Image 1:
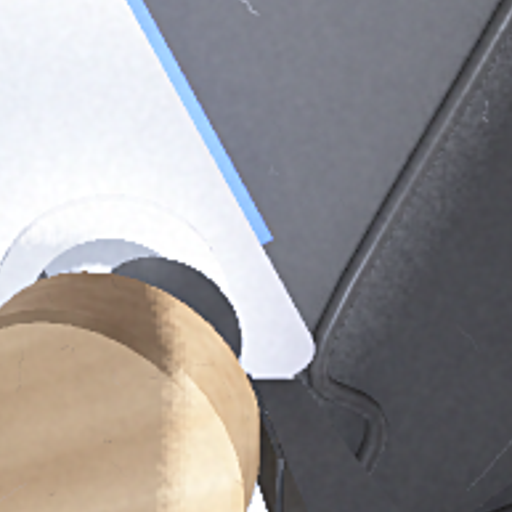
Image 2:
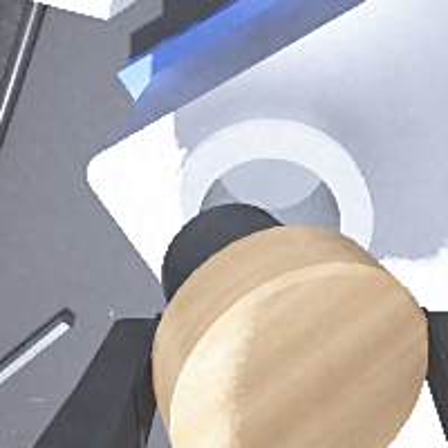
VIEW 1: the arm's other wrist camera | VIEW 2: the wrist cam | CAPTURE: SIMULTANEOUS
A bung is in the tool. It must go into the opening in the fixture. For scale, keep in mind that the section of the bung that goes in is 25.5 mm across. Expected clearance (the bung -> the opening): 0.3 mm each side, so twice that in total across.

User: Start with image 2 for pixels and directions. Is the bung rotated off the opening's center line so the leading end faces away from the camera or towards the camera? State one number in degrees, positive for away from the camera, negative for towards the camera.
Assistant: 3
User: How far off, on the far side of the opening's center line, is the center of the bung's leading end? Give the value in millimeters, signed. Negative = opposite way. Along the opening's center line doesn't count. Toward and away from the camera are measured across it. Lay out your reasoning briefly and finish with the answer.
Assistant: Image 2: leading end at x=226, y=264, opening at x=269, y=224
Image 1: leading end at x=162, y=331, opening at x=109, y=316
Let g be the gap along the axis, d the offset away from image 2's camera, and s the offset to the right in image 2
s ≈ -6.9 mm
In image 2 it looks 7.1 mm out along the axis: 0.46 g + 0.89 d + 0.06 s = 7.1
In image 1 it looks 2.7 mm out along the axis: 0.43 g - 0.89 d - 0.17 s = 2.7
Solving: g = 10.2 mm, d = 3.2 mm
Final answer: 3.2
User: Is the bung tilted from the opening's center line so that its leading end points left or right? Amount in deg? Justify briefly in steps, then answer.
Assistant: Leading end at x=226, y=264
30 mm back along its center line: x=298, y=374
If it were straight, that would be at x=209, y=388
The difference has a component of 88.5 px right
At about 7.81 px/mm, that's 88.5 / 7.81 = 11.3 mm
Its back end leans asin(11.3 / 30) = 22° that way, so its leading end points left
Final answer: left, 22°
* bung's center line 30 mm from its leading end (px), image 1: x=85, y=449
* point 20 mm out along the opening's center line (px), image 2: x=267, y=283
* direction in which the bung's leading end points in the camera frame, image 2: [-0.37, -0.30, 0.88]
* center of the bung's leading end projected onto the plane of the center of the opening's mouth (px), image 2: x=230, y=236
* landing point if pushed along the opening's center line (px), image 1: x=155, y=301
